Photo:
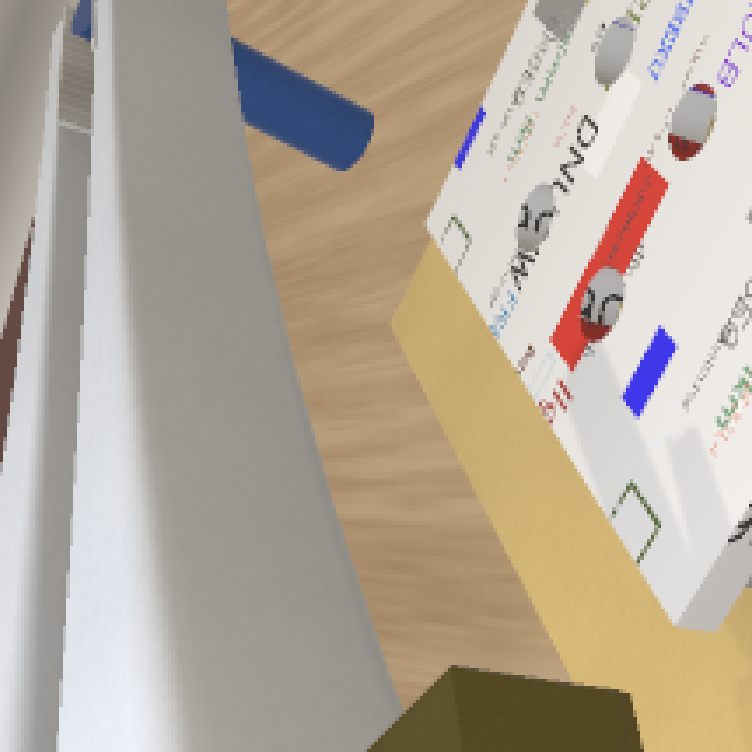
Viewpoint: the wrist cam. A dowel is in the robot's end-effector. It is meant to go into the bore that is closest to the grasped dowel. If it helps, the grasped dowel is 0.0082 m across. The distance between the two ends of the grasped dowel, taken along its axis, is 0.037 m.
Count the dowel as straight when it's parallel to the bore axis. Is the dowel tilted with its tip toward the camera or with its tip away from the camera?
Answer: It's tilted 8° with its tip away from the camera.
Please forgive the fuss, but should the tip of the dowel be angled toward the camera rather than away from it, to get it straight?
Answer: Yes
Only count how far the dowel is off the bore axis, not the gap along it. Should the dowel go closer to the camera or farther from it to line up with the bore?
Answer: Farther
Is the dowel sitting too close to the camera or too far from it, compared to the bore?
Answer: Too close
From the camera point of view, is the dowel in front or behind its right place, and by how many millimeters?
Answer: In front, 2 mm
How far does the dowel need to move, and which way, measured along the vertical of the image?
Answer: 3 mm toward the bottom
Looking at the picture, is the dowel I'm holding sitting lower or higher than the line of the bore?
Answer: higher
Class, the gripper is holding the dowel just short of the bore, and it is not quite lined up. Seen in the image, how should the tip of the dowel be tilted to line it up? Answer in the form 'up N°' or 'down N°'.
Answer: up 9°
